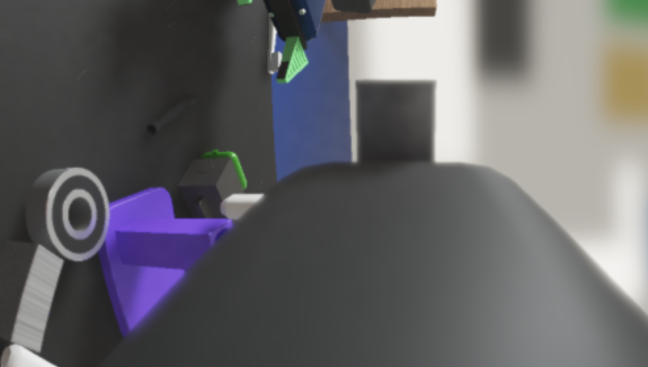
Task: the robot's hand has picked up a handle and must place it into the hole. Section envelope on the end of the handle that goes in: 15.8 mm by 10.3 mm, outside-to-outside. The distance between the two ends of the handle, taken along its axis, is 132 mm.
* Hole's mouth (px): (223, 244)
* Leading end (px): (224, 206)
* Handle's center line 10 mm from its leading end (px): (242, 206)
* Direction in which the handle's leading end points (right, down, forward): [-1.00, 0.00, 0.00]
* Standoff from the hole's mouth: 0.4 mm
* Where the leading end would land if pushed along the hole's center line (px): (223, 206)
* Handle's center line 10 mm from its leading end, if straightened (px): (241, 206)

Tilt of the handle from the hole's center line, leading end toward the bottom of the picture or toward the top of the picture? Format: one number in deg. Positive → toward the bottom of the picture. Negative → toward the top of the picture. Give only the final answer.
-1

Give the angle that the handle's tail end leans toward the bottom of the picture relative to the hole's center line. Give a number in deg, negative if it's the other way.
1

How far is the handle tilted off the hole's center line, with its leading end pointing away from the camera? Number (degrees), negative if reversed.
-4

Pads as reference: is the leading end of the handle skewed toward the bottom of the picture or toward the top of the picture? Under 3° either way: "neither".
neither

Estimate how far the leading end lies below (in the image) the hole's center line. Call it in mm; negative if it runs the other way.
-19.0

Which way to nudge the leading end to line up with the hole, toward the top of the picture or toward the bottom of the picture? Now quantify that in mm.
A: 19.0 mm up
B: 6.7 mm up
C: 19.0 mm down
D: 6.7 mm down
C

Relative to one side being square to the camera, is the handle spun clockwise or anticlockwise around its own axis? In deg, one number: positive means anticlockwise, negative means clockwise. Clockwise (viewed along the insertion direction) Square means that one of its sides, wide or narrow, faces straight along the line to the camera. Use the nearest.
19
